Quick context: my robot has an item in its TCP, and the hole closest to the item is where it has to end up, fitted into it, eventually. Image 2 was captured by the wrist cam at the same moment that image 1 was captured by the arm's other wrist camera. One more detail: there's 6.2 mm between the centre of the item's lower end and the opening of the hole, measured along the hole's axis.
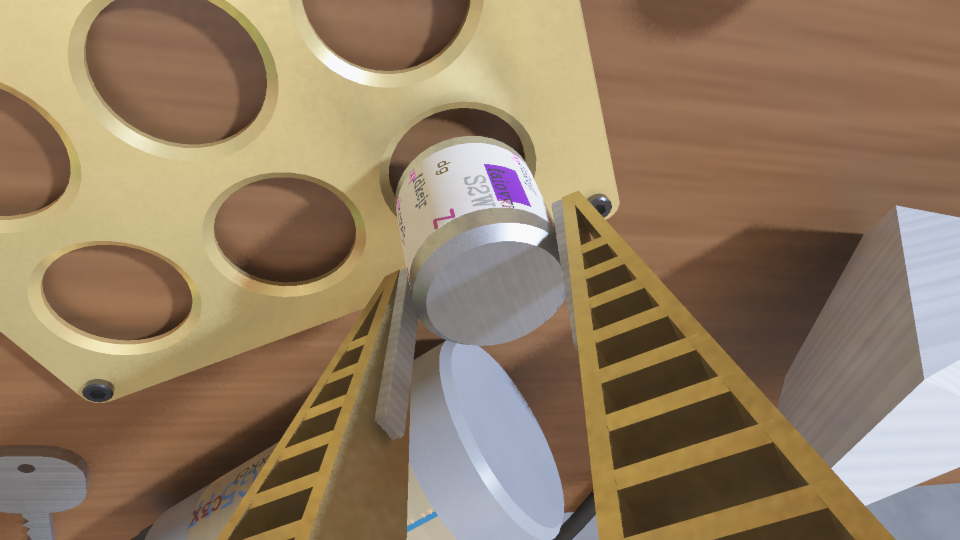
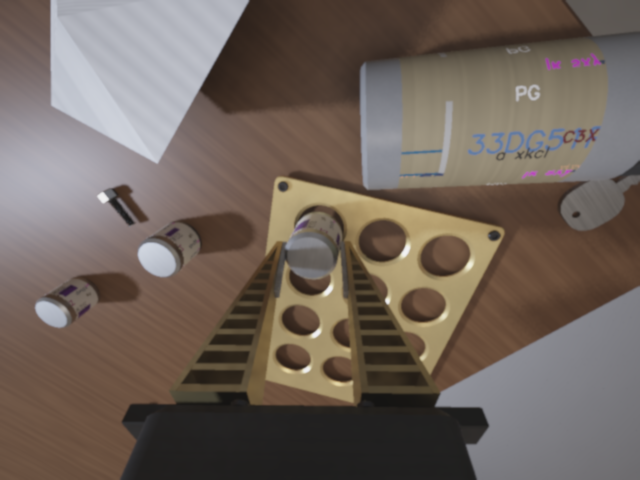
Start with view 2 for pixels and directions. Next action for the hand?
It's lined up and straight, so push it straight in.
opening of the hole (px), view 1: (459, 174)
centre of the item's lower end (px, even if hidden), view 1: (463, 191)
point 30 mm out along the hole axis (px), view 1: (489, 268)
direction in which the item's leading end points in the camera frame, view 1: [-0.20, -0.64, 0.74]
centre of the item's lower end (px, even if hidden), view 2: (319, 232)
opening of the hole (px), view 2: (320, 228)
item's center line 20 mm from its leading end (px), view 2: (313, 248)
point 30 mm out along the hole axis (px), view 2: (312, 251)
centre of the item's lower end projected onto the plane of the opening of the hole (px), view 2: (320, 228)
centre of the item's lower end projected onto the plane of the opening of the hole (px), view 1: (457, 175)
